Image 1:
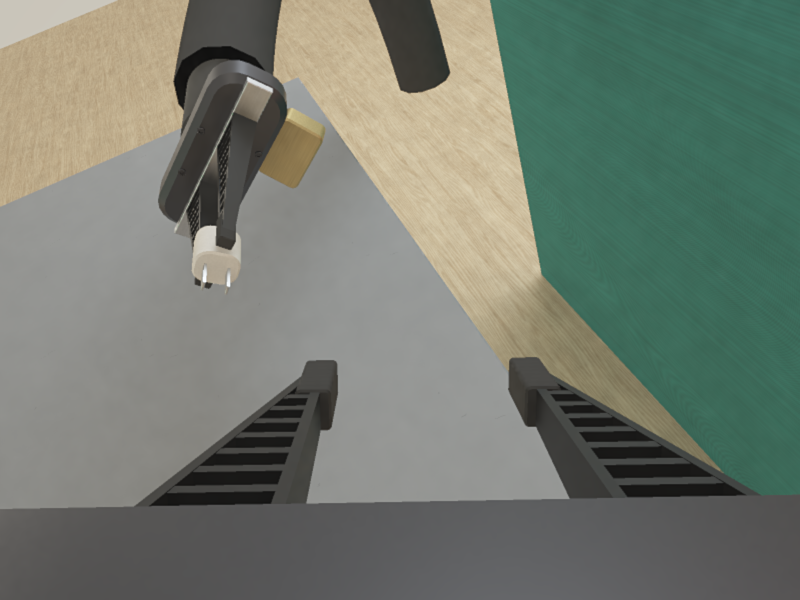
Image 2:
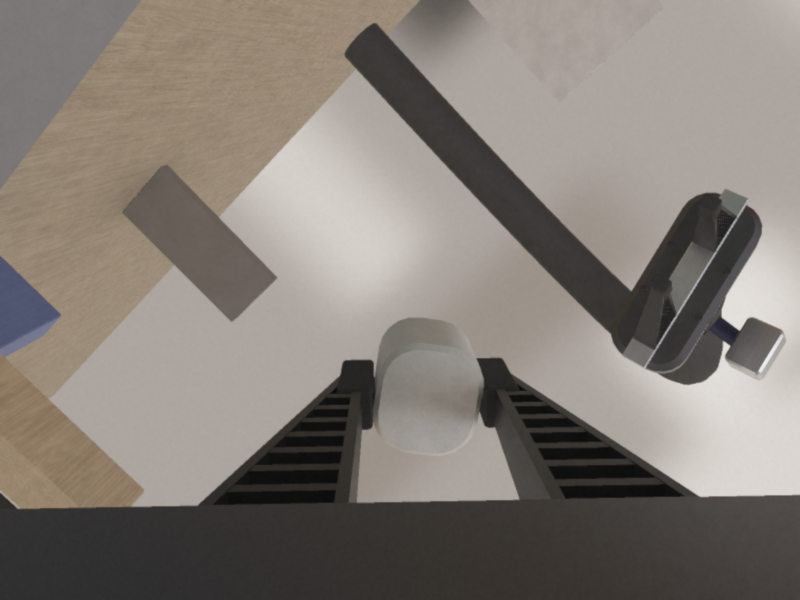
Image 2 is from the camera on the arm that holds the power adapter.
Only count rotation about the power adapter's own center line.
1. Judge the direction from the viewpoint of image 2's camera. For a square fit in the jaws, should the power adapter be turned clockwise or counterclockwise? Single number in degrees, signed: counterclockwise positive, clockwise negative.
9

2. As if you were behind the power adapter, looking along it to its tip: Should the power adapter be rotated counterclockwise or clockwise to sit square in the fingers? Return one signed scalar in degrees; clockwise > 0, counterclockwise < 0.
-9

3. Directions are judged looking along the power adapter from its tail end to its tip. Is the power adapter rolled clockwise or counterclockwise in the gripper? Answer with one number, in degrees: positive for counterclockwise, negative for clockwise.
-9

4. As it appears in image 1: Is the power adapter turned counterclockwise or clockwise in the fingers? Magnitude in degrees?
9° counterclockwise
